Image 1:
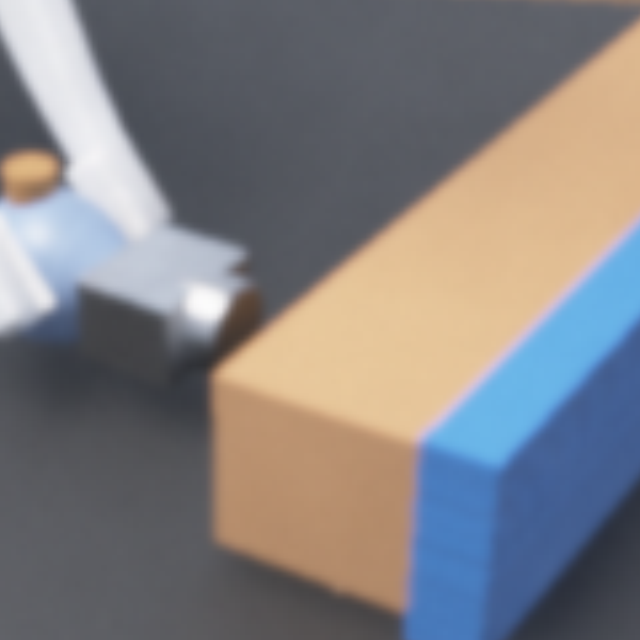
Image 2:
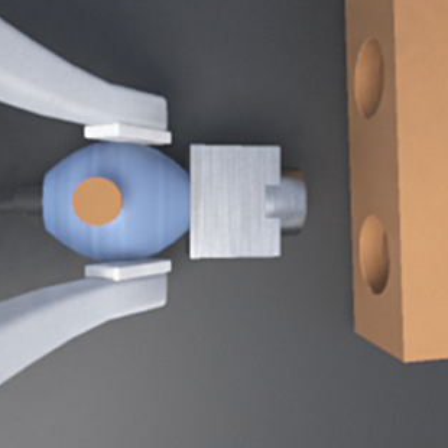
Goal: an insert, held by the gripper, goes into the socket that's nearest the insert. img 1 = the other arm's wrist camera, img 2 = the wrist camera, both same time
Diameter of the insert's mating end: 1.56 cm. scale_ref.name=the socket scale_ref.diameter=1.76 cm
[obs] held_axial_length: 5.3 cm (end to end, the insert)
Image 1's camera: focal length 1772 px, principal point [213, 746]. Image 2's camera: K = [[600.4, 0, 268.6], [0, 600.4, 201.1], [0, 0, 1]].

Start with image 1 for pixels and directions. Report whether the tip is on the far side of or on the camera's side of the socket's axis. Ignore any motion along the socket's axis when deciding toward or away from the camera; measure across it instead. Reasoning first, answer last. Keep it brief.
Image 1: tip at [238, 330], socket at [289, 398]
Image 2: tip at [297, 201], socket at [373, 255]
Let g be the gap along the axis, d the offset away from image 1's camera, and s the offset downward in image 1
s ≈ -7.5 mm
In image 1 it looks 11.4 mm out along the axis: 0.9 g - 0.44 d - 0.01 s = 11.4
In image 2 it looks -12.8 mm across the axis (down is positive): -0.87 d + 0.49 s = -12.8
Solving: g = 17.7 mm, d = 10.5 mm
=> Far side
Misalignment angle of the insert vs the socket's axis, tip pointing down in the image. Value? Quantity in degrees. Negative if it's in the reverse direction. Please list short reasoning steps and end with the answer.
Tip at [238, 330]
30 mm back along its center line: [93, 279]
If it were straight, that would be at [90, 282]
The difference has a component of 3.3 px up in the image
At about 6.04 px/mm, that's 3.3 / 6.04 = 0.5 mm
Its tail end leans asin(0.5 / 30) = 1° that way, so its tip points down in the image
=> 1
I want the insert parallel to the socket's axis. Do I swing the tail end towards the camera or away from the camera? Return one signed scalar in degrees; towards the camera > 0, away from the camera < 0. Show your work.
Tip at [238, 330]
30 mm back along its center line: [93, 279]
If it were straight, that would be at [90, 282]
The difference has a component of 2.4 px away from the camera
At about 3.24 px/mm, that's 2.4 / 3.24 = 0.7 mm
Its tail end leans asin(0.7 / 30) = 1° that way, so its tip points towards the camera
=> 1
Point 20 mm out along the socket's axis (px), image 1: [182, 362]
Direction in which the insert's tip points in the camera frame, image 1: [0.82, 0.39, -0.43]
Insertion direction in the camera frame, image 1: [0.83, 0.37, -0.41]
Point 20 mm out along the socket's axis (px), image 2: [289, 259]
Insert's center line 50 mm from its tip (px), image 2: [62, 201]
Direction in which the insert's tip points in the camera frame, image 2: [0.98, 0.00, 0.21]
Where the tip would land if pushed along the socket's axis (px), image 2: [372, 199]
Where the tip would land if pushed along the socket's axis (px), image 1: [332, 360]
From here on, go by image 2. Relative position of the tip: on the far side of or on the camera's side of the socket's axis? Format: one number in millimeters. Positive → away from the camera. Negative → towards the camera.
-0.8
